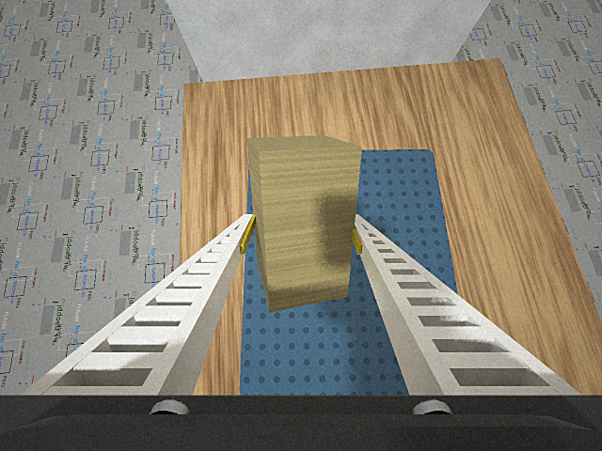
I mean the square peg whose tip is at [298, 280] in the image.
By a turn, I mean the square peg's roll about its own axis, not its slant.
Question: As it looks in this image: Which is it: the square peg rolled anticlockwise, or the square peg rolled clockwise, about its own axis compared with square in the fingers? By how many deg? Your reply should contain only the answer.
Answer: Anticlockwise, 17°
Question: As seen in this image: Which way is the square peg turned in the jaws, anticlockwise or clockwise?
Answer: Anticlockwise
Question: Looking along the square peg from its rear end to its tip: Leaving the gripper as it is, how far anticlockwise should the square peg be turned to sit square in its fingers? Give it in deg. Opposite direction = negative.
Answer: -17
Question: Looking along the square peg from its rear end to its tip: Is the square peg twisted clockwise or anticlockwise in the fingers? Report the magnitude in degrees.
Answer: Anticlockwise, 17°
